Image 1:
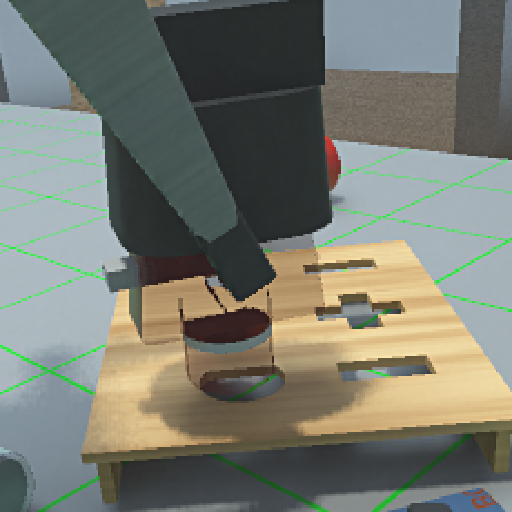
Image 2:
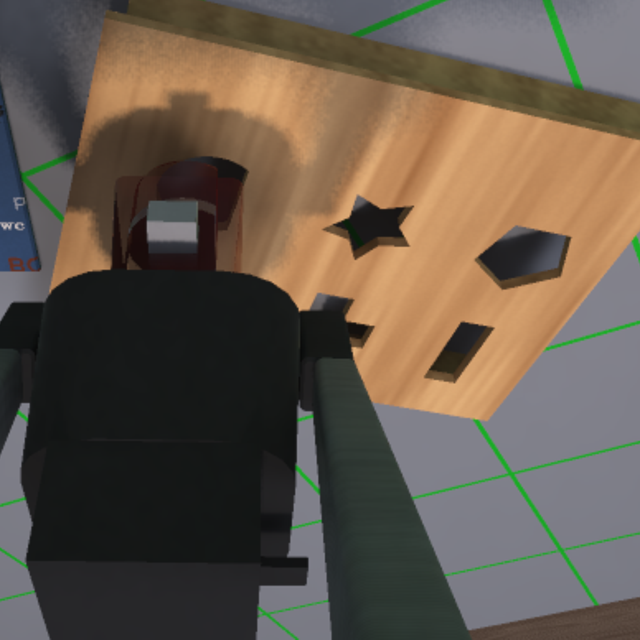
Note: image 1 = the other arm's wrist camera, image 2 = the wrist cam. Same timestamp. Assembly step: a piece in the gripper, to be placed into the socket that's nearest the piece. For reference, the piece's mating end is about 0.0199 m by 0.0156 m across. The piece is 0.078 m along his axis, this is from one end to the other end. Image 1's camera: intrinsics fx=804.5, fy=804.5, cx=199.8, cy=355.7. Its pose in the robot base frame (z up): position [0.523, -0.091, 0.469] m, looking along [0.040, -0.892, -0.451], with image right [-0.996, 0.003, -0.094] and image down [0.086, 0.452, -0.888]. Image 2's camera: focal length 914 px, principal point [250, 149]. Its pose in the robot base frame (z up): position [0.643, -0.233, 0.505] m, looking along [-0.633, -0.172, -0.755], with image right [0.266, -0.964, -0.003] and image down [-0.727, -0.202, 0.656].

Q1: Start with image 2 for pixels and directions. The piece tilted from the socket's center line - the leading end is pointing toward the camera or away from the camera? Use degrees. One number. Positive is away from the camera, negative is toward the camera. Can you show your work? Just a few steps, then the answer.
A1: Leading end at [187, 197]
50 mm back along its center line: [168, 434]
If it were straight, that would be at [168, 434]
The difference has a component of 0.4 px away from the camera
At about 3.72 px/mm, that's 0.4 / 3.72 = 0.1 mm
Its rear end leans asin(0.1 / 50) = 0° that way
Final answer: 0
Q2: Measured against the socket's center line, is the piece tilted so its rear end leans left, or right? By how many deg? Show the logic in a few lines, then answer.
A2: Leading end at [187, 197]
50 mm back along its center line: [168, 434]
If it were straight, that would be at [168, 434]
The difference has a component of 0.4 px left
At about 6.82 px/mm, that's 0.4 / 6.82 = 0.1 mm
Its rear end leans asin(0.1 / 50) = 0° that way
Final answer: 0°
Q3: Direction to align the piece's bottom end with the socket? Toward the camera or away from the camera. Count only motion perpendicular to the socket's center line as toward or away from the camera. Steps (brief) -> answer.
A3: Image 2: leading end at [187, 197], socket at [208, 195]
Image 1: leading end at [230, 373], socket at [242, 380]
Let g be the gap along the axis, d the offset away from image 2's camera, and s the offset to the right in image 2
s ≈ -3.9 mm
In image 2 it looks 0.6 mm out along the axis: 0.69 g + 0.72 d + 0.01 s = 0.6
In image 1 it looks -2.5 mm across the axis (right is positive): 0.98 d - 0.19 s = -2.5
Solving: g = 4.4 mm, d = -3.3 mm
Final answer: Away
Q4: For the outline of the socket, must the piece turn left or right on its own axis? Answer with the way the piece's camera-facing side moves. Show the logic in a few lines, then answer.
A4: Across its leading end, its midline runs from [148, 197] to [227, 198]
Matched to the socket, that would run from [148, 190] to [225, 205]
So it's rolled about 14° left
Final answer: Right
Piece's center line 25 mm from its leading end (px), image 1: [221, 271]
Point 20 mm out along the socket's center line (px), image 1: [235, 302]
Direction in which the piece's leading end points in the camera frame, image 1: [0.09, 0.89, 0.45]
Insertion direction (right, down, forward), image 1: [0.09, 0.89, 0.45]
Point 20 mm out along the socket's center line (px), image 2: [204, 273]
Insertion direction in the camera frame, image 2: [0.00, -0.66, 0.75]
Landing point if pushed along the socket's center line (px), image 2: [188, 181]
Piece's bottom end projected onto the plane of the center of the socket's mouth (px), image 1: [232, 390]
